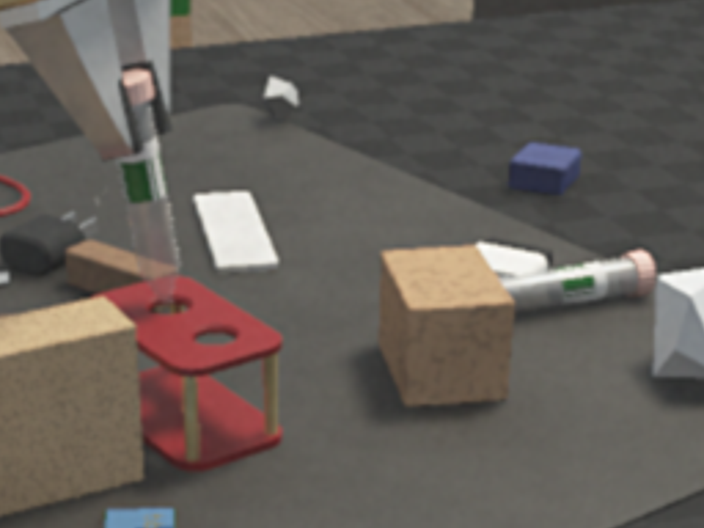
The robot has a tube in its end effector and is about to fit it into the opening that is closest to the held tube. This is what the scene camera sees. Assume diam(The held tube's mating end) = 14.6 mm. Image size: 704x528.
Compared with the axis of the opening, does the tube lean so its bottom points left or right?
Right

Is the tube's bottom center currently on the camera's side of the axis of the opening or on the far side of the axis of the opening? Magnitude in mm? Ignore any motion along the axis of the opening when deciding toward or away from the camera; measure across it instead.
Can't tell exactly from this view: probably between 5 mm to the camera's side and 5 mm to the far side. A closer look or another angle would help.

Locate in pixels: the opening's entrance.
(168, 304)

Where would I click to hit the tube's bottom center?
(166, 301)

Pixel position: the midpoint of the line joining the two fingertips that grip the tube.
(137, 145)

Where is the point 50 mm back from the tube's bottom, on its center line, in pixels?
(140, 168)

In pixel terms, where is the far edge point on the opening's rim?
(168, 295)

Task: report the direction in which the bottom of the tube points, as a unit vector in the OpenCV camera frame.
[0.16, 0.86, 0.48]

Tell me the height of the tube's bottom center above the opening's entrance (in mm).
2 mm

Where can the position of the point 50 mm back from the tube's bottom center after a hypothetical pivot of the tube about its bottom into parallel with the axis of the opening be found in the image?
(160, 167)

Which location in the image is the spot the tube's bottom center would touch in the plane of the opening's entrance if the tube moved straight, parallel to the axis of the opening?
(166, 306)
